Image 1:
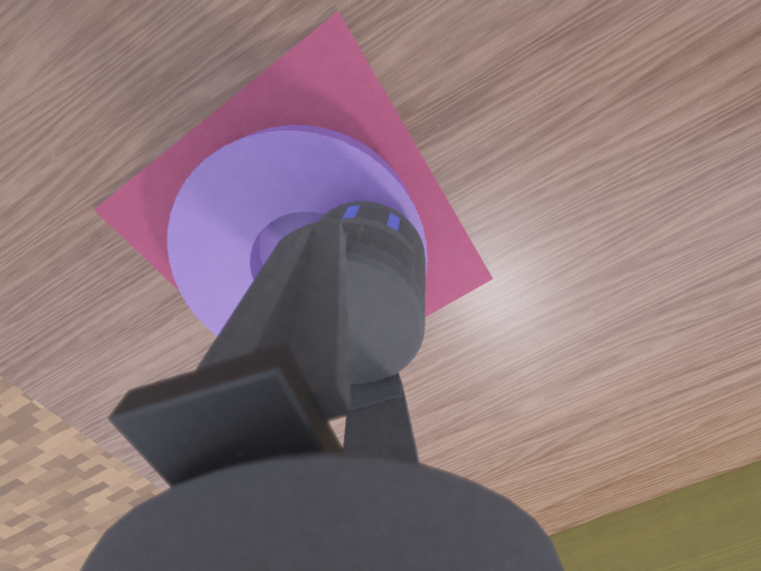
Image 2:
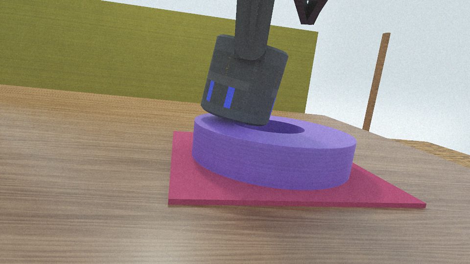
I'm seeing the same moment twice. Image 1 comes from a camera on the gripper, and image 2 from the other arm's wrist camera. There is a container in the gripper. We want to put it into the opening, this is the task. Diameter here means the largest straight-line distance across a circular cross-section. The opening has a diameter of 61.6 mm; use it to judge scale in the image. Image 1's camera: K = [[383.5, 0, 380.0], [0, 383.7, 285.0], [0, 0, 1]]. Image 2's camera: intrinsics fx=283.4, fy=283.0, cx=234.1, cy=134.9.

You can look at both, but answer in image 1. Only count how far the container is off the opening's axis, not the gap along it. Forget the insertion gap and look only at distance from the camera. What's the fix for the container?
Move it away from the camera.
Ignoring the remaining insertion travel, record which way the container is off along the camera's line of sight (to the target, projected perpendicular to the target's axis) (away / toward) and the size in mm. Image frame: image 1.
Toward, 12.4 mm
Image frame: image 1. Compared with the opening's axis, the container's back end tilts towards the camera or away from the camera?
Away
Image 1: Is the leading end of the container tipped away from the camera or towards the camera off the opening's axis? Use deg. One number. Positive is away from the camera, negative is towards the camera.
-3
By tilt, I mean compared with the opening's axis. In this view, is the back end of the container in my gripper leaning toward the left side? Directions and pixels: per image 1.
Yes
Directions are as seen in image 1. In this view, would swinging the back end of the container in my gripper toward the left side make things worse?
Yes
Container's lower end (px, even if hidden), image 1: (365, 257)
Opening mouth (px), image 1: (310, 269)
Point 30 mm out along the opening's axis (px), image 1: (302, 297)
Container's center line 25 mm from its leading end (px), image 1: (358, 281)
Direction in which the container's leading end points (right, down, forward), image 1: [0.11, -0.49, 0.87]
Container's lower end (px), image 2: (233, 115)
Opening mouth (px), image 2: (268, 125)
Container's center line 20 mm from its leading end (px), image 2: (240, 92)
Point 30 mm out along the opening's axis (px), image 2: (273, 89)
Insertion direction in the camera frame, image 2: [-0.11, 0.97, 0.22]
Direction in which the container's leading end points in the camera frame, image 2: [-0.26, 0.94, 0.24]
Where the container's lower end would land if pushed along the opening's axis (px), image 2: (233, 120)
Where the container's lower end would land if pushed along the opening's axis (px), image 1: (365, 254)
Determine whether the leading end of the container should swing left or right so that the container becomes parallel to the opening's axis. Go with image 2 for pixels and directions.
Right
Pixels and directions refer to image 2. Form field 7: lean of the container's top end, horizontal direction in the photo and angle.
Right, 9°
